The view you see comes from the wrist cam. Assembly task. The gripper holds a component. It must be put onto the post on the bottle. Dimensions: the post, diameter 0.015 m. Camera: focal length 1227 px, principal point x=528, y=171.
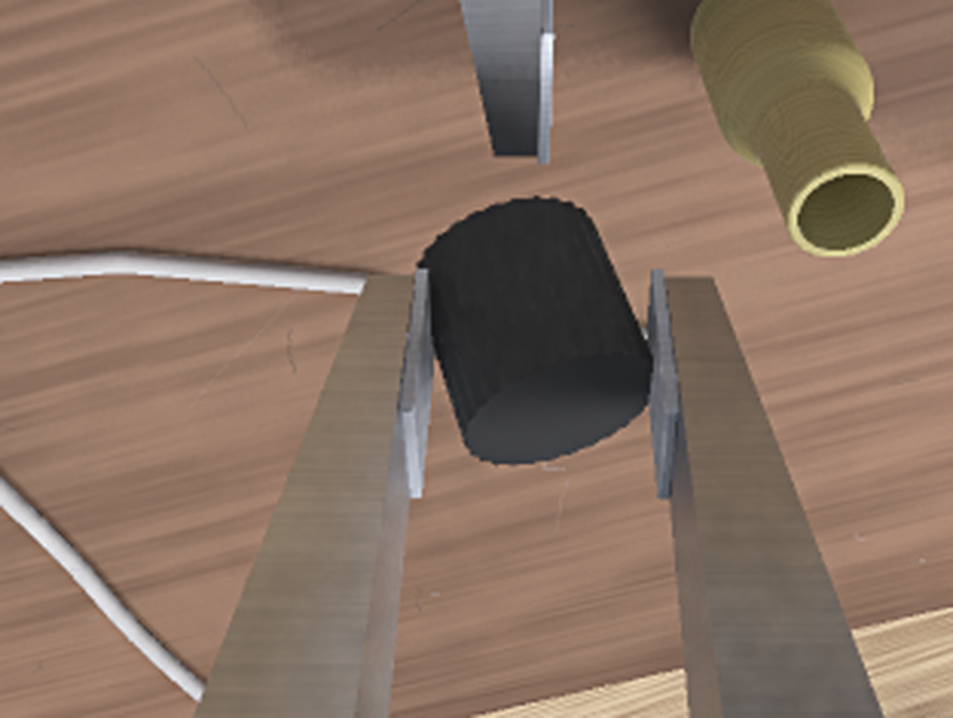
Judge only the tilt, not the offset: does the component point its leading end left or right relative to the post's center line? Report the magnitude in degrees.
left, 9°

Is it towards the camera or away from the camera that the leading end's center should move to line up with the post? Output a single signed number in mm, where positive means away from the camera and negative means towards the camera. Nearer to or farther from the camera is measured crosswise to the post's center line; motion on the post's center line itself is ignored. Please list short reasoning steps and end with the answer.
Leading end at x=505, y=258, post at x=845, y=212
Gap along the axis ≈ 13.2 mm
Pushed straight on, it lands at x=499, y=187
Its miss has a component of 117.5 px towards the camera
Scale that way ≈ 6.31 px/mm
Offset = 117.5 / 6.31 = 18.6 mm
Answer: 18.6

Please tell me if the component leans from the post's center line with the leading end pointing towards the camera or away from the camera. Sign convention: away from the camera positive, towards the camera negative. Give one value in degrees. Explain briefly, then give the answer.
Leading end at x=505, y=258
10 mm back along its center line: x=533, y=332
If it were straight, that would be at x=511, y=320
The difference has a component of 21.3 px away from the camera
At about 7.02 px/mm, that's 21.3 / 7.02 = 3.0 mm
Its tail end leans asin(3.0 / 10) = 17° that way, so its leading end points towards the camera
Answer: -17

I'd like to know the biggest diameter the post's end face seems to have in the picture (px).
122 px

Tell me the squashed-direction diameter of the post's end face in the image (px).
88 px

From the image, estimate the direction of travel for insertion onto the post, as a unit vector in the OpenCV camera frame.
[-0.08, -0.59, 0.80]

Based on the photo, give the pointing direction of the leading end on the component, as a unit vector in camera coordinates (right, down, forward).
[-0.31, -0.74, 0.59]

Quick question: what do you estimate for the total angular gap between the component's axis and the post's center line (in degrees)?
20°
